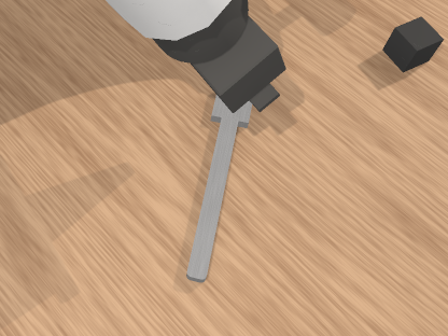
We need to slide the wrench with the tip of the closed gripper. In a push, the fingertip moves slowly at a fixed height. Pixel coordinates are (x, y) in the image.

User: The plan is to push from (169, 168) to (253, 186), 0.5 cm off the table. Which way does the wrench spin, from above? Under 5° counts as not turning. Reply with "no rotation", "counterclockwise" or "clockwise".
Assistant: counterclockwise
